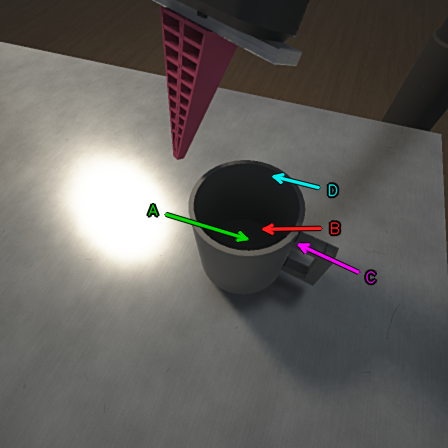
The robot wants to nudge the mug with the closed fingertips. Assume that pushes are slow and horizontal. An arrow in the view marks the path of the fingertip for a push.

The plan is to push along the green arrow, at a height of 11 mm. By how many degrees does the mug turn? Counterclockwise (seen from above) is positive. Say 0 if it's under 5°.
-43
